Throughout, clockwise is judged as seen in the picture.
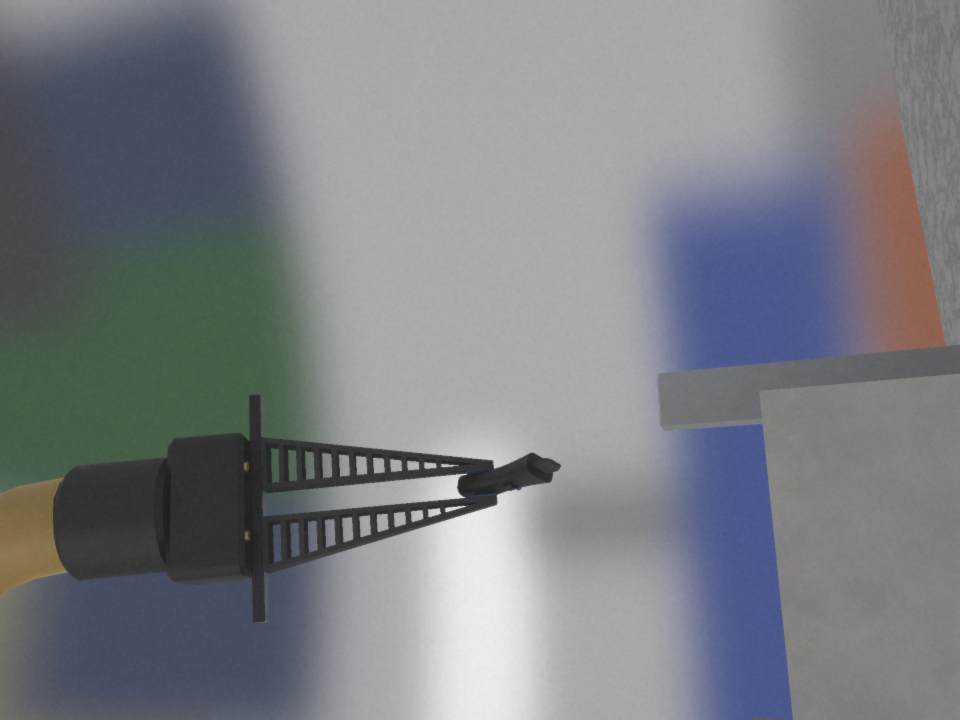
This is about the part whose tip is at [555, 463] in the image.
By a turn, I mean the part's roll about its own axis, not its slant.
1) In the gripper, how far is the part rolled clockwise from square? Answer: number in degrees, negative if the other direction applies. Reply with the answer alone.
20
